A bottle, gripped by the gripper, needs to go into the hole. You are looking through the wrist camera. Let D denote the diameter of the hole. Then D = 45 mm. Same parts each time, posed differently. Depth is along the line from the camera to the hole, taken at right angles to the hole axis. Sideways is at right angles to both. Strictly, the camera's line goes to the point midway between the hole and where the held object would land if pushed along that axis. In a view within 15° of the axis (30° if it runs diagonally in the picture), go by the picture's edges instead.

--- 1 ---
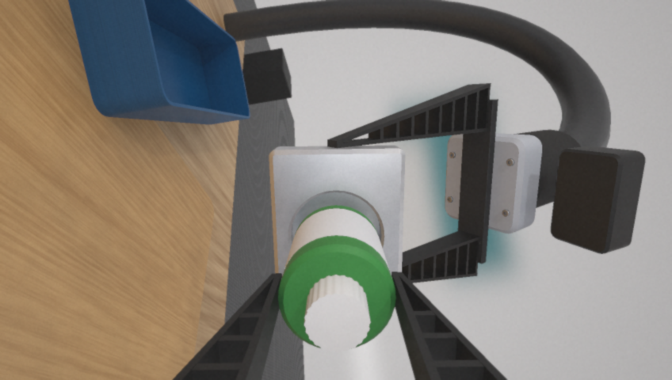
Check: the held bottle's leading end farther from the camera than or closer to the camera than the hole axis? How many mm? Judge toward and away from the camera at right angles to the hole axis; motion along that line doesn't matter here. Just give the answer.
0.0 mm

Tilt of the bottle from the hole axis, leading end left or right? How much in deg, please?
0°

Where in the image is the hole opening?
x=336, y=237

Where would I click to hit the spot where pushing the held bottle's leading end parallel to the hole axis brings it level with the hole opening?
x=336, y=237

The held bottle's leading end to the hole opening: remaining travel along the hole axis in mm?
10.0 mm

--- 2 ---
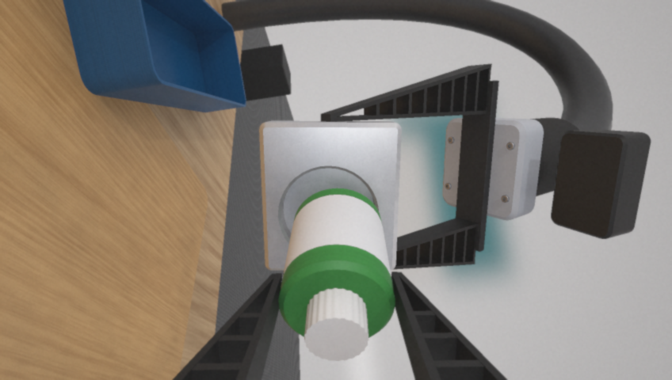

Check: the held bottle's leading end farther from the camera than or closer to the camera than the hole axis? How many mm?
farther, 1.9 mm

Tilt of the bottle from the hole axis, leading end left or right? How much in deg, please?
right, 1°

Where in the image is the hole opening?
x=328, y=215

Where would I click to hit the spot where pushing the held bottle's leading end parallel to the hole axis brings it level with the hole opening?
x=337, y=219

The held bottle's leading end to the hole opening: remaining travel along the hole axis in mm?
6.6 mm

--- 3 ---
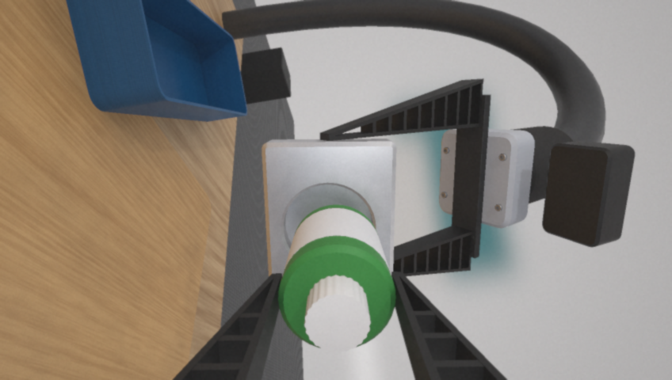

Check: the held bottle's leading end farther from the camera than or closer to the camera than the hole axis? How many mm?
farther, 2.8 mm

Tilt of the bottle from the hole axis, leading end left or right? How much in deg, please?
0°

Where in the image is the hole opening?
x=328, y=229

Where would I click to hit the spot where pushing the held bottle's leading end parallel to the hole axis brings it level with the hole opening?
x=335, y=234

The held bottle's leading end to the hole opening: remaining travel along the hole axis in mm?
12.8 mm

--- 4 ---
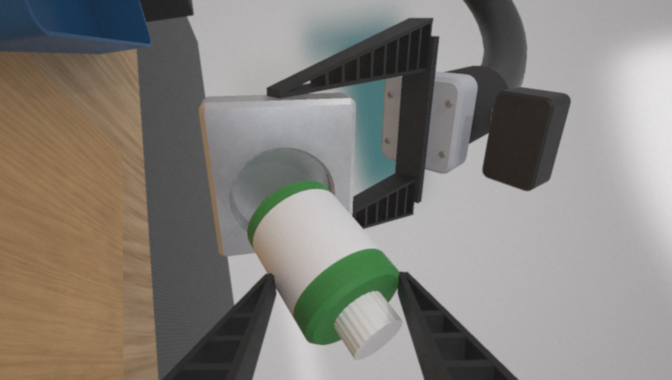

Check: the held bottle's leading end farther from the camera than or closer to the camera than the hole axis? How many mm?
farther, 2.4 mm

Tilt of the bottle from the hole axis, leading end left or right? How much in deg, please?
left, 17°

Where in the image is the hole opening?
x=283, y=197

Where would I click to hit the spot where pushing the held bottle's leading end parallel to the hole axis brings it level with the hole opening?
x=286, y=202

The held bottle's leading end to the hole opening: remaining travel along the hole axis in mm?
12.7 mm

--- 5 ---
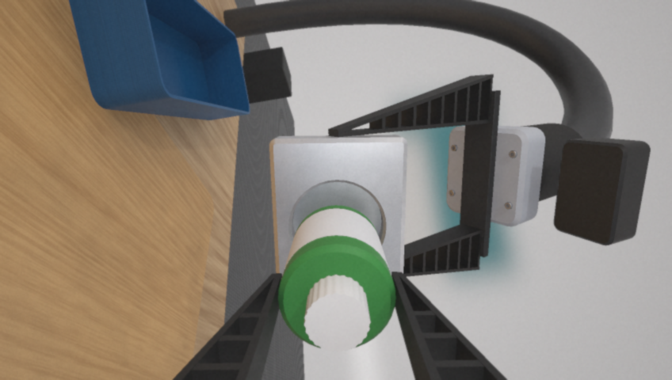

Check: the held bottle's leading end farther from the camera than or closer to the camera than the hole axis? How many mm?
farther, 5.4 mm

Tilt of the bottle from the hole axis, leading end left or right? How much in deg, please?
0°

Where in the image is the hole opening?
x=337, y=227

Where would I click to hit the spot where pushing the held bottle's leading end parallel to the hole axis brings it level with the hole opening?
x=336, y=238

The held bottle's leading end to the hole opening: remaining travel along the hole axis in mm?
8.8 mm

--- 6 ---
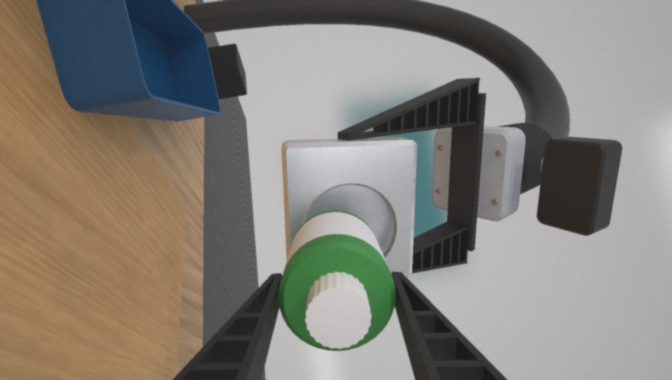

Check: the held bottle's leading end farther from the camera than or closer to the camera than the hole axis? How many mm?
farther, 2.6 mm

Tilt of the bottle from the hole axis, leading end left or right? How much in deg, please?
right, 5°

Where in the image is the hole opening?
x=349, y=230

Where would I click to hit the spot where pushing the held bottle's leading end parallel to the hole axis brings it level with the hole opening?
x=332, y=243

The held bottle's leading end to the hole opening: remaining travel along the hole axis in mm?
8.8 mm

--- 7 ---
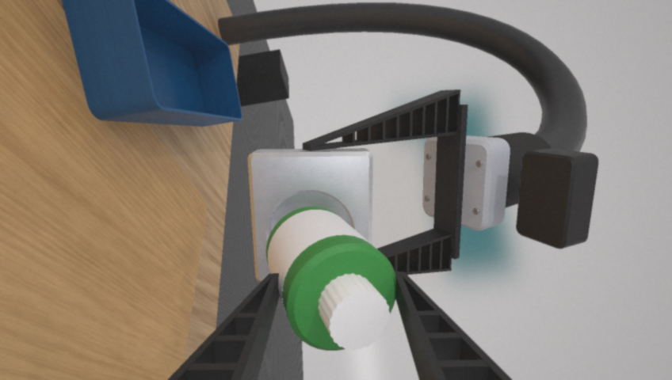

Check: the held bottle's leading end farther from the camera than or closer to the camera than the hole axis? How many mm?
closer, 3.3 mm

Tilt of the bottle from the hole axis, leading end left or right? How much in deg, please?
left, 18°

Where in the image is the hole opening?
x=310, y=233

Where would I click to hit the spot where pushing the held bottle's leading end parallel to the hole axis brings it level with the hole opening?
x=312, y=227

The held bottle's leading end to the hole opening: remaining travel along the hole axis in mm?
27.2 mm

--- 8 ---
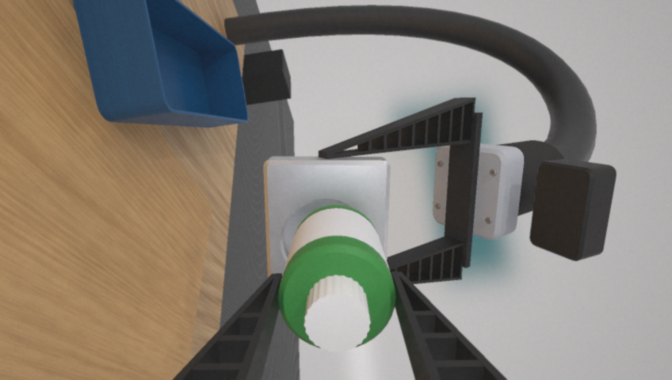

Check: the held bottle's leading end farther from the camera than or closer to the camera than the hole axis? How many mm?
closer, 7.3 mm

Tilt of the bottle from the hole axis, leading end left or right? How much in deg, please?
0°

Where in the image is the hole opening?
x=325, y=242

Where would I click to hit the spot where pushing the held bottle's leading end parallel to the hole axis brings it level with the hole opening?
x=336, y=229

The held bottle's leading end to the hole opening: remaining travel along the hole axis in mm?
21.4 mm
